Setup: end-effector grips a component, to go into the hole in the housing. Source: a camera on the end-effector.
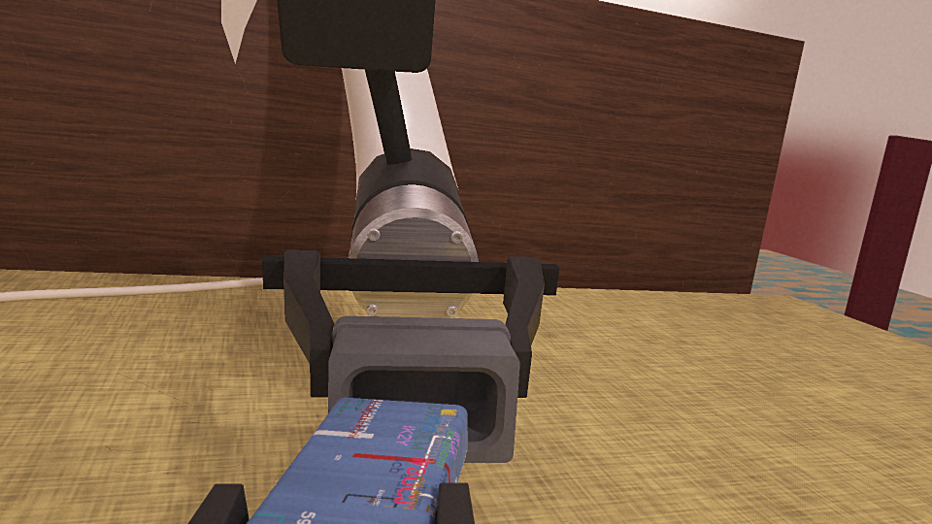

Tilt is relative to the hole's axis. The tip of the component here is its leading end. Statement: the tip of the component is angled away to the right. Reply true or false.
true
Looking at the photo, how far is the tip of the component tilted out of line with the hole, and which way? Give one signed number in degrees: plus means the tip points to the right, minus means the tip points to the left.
15°
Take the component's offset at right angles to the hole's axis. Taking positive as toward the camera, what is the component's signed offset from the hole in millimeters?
+0.7 mm
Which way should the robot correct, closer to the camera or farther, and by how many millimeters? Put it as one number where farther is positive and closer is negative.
+0.7 mm
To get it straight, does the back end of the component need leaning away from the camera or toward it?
Toward the camera
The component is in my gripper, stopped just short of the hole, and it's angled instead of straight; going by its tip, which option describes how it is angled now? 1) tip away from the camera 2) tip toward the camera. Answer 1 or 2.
2
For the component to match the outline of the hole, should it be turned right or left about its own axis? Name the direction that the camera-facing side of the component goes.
Right
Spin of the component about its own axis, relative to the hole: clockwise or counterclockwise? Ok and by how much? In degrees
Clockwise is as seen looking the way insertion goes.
Counterclockwise, 3°
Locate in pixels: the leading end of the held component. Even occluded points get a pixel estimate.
(401, 425)
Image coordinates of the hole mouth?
(423, 409)
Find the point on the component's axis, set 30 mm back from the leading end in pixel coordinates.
(367, 495)
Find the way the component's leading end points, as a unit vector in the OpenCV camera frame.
[0.15, -0.26, 0.95]
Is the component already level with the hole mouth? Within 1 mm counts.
No
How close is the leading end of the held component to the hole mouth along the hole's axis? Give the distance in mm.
10.4 mm
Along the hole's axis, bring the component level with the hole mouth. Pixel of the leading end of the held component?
(401, 409)
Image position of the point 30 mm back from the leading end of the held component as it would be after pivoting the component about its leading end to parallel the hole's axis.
(402, 487)
